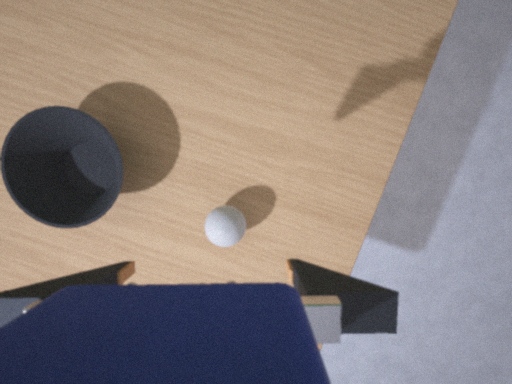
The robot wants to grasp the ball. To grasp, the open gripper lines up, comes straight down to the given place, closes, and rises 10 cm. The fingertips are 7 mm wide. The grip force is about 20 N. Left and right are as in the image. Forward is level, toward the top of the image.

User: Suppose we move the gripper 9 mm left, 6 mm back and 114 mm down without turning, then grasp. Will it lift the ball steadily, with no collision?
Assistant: Yes.

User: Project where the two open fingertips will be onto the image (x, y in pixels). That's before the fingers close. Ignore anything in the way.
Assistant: (182, 226) and (263, 224)

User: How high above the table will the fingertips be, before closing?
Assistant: 26 mm
